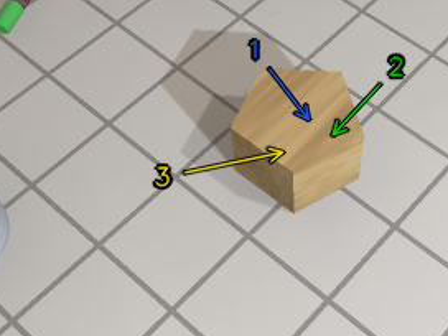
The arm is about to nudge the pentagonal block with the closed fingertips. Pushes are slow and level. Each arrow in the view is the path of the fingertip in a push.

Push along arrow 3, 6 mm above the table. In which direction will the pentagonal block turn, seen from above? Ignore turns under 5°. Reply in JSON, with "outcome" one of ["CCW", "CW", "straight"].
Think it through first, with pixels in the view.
The push goes from (184, 172) to (282, 152).
In the view, it goes mostly right.
The center of mass is at (298, 136). Projected to the push's height, it's at (298, 149).
The push's line passes through the center of mass.
Pushing right, through the center of mass, slides it with almost no turn.
Answer: {"outcome": "straight"}
